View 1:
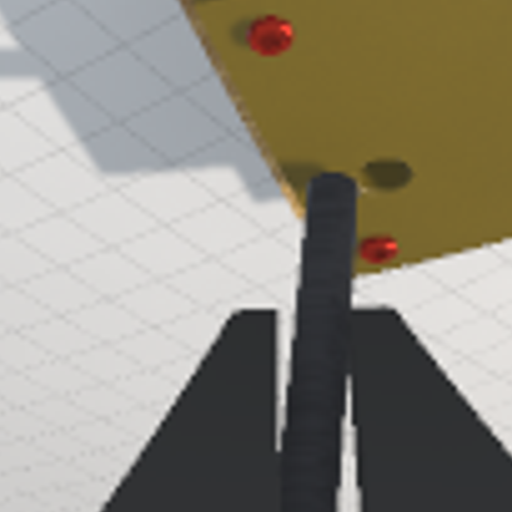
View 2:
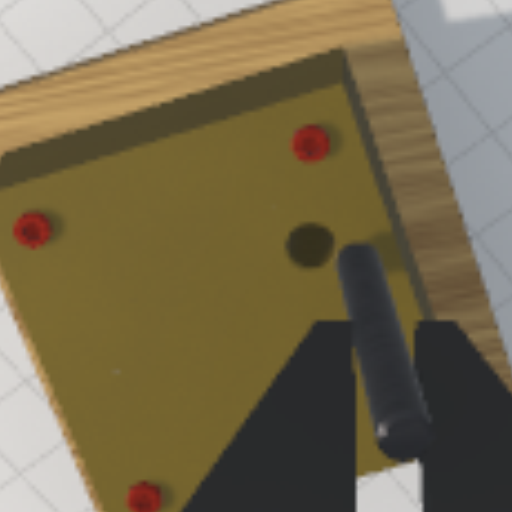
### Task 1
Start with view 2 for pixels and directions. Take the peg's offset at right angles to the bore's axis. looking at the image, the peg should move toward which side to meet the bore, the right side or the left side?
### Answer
the left side

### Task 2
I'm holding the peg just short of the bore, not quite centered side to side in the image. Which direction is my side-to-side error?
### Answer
Rightward.

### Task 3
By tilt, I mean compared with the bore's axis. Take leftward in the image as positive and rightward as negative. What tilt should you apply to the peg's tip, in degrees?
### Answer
-6°

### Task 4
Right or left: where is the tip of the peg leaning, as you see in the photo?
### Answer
left

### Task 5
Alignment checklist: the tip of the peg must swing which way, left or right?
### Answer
right

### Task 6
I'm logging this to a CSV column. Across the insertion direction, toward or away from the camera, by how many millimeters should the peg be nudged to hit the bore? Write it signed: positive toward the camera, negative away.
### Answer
0.9

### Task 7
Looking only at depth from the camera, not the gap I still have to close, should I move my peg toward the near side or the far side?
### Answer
Toward the near side.

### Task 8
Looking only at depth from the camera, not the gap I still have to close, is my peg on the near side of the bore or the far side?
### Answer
It's on the far side.
